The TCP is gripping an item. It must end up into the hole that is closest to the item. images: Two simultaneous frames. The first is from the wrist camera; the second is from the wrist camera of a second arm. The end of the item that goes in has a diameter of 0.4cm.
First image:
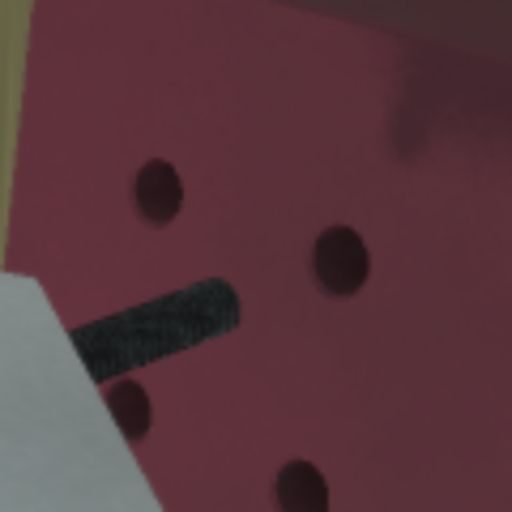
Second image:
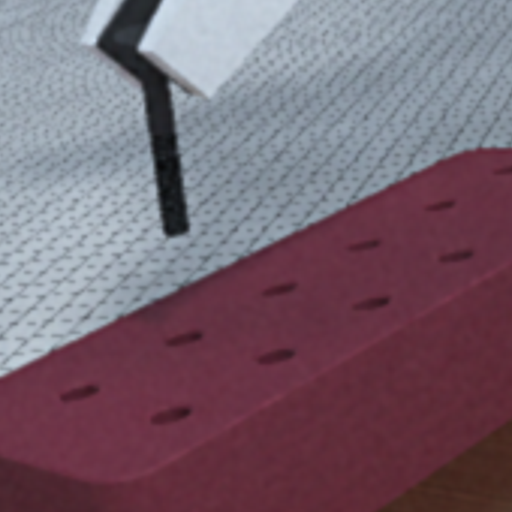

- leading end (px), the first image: [222, 303]
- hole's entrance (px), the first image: [337, 260]
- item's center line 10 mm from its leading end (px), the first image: [113, 346]
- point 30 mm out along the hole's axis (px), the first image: [38, 319]
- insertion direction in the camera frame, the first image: [0.74, -0.14, 0.66]
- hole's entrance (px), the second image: [183, 337]
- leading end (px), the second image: [176, 231]
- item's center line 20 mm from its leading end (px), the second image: [157, 98]
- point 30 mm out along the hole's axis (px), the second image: [139, 133]
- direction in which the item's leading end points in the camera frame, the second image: [0.10, 0.94, 0.31]
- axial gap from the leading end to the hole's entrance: 14.9 mm
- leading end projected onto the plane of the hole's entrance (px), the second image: [197, 331]
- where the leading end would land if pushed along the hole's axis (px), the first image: [361, 275]
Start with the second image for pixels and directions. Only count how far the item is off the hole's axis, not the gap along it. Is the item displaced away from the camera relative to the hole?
Yes
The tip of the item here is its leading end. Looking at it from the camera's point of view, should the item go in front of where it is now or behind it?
front
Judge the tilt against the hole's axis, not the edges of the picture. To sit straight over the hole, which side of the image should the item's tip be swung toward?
Right
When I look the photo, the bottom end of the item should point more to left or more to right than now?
right
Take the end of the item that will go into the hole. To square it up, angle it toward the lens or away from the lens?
Toward the lens
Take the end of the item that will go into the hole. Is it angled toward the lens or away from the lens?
Away from the lens
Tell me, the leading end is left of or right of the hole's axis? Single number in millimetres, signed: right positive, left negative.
2.1
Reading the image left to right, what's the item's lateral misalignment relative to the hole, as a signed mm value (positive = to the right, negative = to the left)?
+2.1 mm
